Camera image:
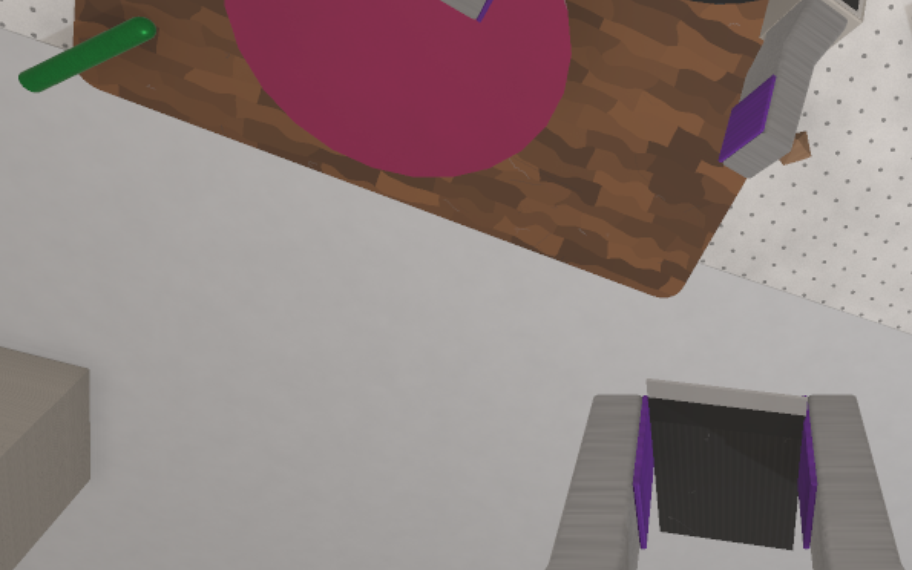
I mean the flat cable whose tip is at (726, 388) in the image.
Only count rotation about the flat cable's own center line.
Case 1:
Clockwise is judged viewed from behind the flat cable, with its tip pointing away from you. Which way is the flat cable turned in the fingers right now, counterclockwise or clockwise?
Counterclockwise
